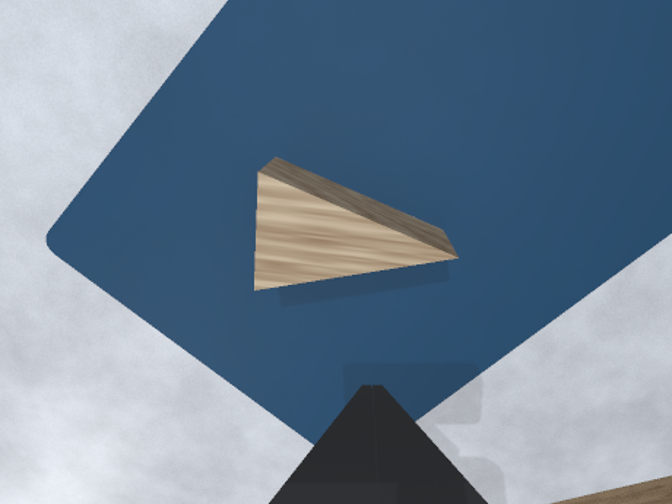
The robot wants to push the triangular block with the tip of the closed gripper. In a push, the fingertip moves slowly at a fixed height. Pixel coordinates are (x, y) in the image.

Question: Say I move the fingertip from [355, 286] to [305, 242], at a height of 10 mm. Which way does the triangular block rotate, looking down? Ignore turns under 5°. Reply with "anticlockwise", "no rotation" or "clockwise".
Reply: clockwise
